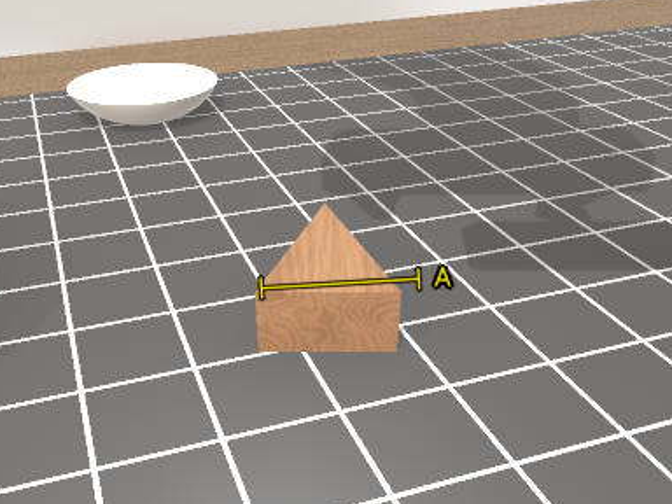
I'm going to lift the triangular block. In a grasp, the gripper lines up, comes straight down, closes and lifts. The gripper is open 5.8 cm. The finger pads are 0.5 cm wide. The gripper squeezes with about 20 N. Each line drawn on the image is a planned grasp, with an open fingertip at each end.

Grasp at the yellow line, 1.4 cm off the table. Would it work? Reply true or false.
true
